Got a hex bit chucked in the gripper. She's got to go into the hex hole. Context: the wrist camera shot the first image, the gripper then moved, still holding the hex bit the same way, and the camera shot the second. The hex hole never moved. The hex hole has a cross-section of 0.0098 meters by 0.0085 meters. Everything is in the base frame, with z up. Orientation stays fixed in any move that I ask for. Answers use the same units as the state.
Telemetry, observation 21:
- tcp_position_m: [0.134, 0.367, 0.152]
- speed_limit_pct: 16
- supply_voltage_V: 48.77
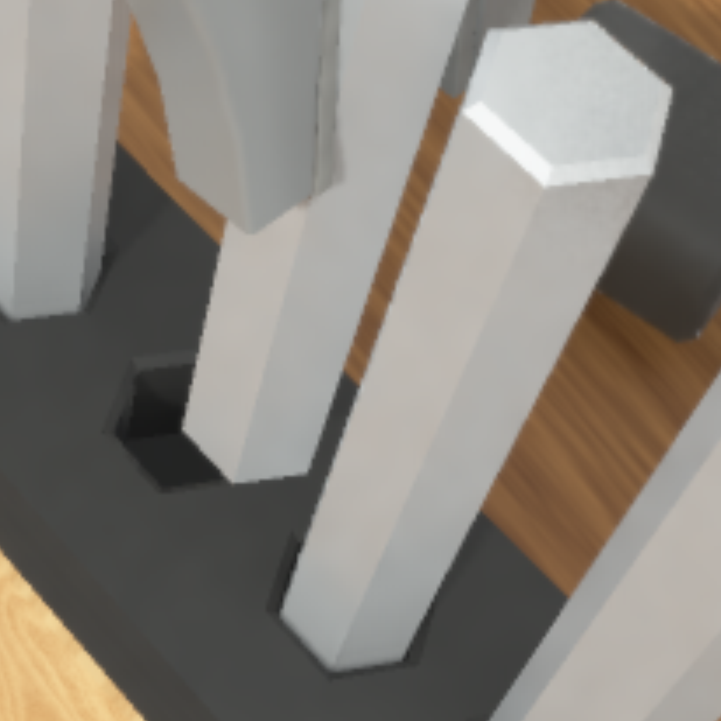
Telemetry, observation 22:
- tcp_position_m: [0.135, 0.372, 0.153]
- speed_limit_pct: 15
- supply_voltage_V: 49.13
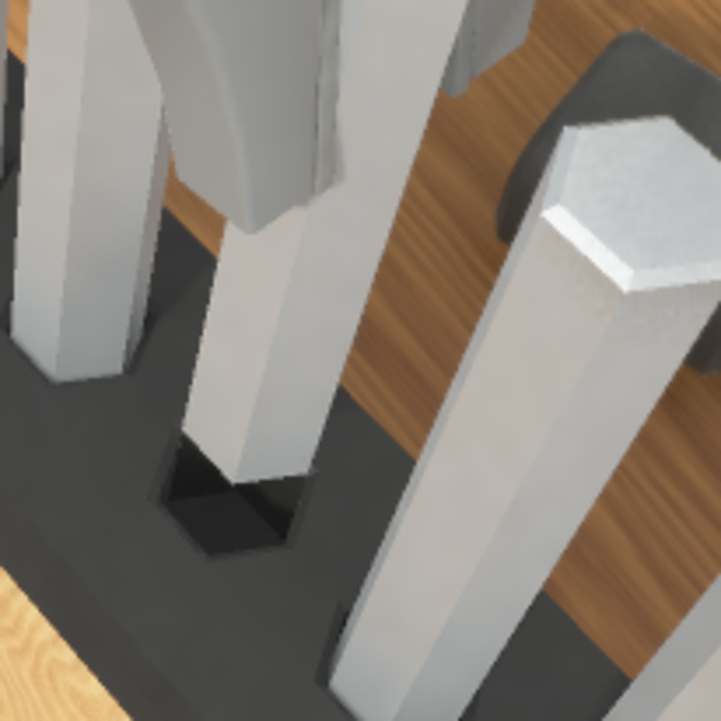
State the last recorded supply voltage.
49.13 V
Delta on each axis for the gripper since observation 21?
[0.001, 0.005, 0.001]
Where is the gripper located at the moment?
[0.135, 0.372, 0.153]
